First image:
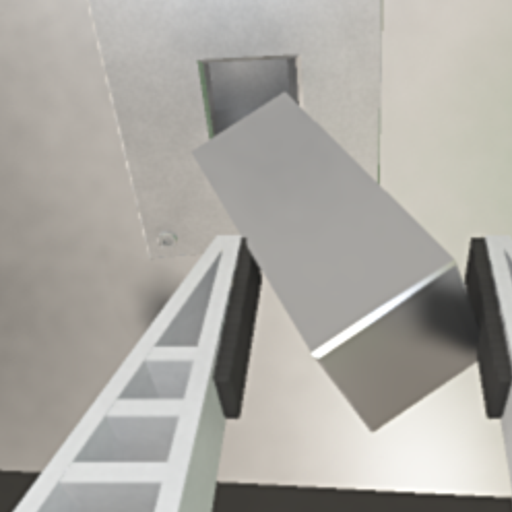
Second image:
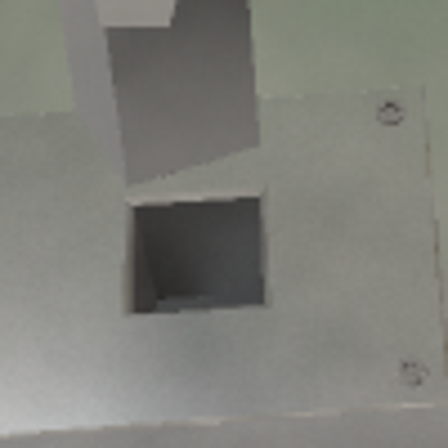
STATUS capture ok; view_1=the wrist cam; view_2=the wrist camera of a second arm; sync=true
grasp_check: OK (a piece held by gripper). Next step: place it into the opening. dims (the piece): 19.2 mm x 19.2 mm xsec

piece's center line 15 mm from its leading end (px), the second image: x=156, y=37
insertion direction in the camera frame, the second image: [0.01, 0.48, 0.88]
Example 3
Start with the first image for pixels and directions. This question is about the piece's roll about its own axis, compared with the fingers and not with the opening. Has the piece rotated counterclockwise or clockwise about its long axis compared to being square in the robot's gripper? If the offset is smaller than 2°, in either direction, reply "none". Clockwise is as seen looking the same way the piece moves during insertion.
counterclockwise
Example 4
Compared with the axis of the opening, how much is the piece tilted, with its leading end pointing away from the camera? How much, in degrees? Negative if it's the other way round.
-3
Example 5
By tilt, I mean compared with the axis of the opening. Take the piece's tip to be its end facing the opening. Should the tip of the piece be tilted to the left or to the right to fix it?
The tip should be tilted to the right.
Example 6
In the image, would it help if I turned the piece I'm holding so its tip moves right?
Yes
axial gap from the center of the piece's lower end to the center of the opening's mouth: 2.9 cm
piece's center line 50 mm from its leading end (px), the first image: x=389, y=327
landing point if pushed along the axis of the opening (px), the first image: x=254, y=107
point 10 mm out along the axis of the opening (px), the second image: x=187, y=211
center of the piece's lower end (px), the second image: x=167, y=129
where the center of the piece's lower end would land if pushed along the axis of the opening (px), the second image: x=195, y=250
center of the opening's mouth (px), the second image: x=196, y=250
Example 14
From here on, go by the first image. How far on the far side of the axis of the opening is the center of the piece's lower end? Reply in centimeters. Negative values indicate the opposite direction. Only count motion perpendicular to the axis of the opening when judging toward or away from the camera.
0.0
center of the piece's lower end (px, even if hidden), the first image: x=263, y=163
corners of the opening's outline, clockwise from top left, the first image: x=202, y=64, x=296, y=59, x=301, y=146, x=215, y=153
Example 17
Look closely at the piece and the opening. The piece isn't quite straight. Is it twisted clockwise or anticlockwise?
anticlockwise
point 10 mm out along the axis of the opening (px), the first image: x=257, y=124
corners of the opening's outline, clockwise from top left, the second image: x=130, y=201, x=259, y=192, x=263, y=300, x=131, y=310
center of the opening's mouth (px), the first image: x=254, y=107
